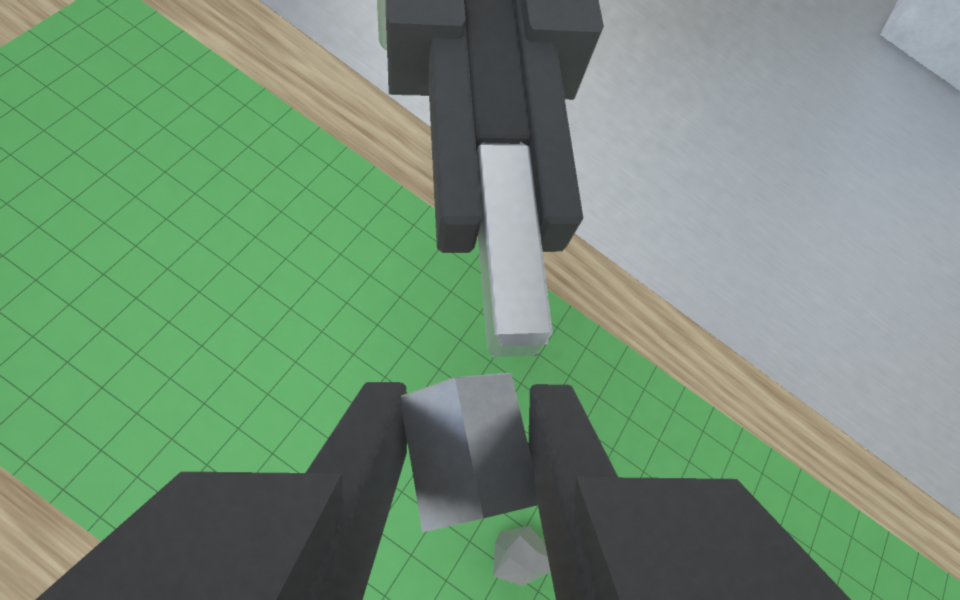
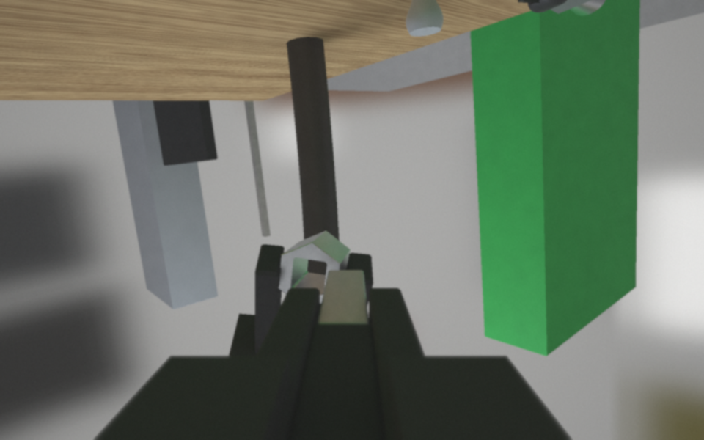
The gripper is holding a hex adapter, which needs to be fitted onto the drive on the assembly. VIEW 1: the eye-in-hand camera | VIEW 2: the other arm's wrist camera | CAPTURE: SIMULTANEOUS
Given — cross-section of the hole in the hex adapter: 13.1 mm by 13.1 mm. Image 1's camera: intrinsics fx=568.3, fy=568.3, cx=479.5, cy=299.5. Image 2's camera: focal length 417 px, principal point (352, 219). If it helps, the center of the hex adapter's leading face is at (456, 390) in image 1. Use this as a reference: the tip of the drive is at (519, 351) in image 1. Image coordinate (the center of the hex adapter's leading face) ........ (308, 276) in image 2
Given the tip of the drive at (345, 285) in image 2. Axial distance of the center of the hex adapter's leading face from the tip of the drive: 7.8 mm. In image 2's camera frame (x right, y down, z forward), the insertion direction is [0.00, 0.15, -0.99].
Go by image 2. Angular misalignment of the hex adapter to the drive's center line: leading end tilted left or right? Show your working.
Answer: Leading end at (308, 276)
20 mm back along its center line: (319, 263)
If it were straight, that would be at (313, 263)
The difference has a component of 6.5 px right
At about 2.35 px/mm, that's 6.5 / 2.35 = 2.8 mm
Its rear end leans asin(2.8 / 20) = 8° that way, so its leading end points left
Answer: left
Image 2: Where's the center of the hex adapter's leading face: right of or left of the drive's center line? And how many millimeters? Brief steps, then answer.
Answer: Leading end at (308, 276), drive at (345, 285)
Gap along the axis ≈ 7.8 mm
Pushed straight on, it lands at (306, 282)
Its miss has a component of 39.4 px left
Scale that way ≈ 2.78 px/mm
Offset = 39.4 / 2.78 = 14.2 mm
Answer: left, 14.2 mm
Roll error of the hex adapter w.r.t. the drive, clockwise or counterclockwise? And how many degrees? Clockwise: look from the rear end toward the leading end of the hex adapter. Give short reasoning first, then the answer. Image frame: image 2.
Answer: Across its leading end, its midline runs from (279, 271) to (338, 280)
Matched to the drive, that would run from (279, 275) to (338, 277)
So it's rolled about 7° counterclockwise
Answer: counterclockwise, 7°
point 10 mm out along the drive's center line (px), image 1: (524, 396)
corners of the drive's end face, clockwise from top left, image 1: (499, 344), (548, 343), (537, 356), (492, 358)
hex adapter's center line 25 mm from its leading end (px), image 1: (481, 512)
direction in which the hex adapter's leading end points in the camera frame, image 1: [-0.21, -0.92, 0.34]
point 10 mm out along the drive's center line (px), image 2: (346, 278)
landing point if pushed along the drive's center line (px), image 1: (454, 355)
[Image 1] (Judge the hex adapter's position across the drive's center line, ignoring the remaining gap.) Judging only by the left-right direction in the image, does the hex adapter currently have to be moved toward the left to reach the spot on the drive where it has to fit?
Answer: No
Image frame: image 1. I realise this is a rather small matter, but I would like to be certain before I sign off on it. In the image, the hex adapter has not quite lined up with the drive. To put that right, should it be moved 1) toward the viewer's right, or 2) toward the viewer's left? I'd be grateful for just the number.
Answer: 1
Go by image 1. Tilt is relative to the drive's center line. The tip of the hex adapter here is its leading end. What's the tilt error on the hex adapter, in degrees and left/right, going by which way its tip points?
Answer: 8° left
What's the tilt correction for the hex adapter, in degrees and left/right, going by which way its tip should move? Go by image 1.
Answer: 8° right
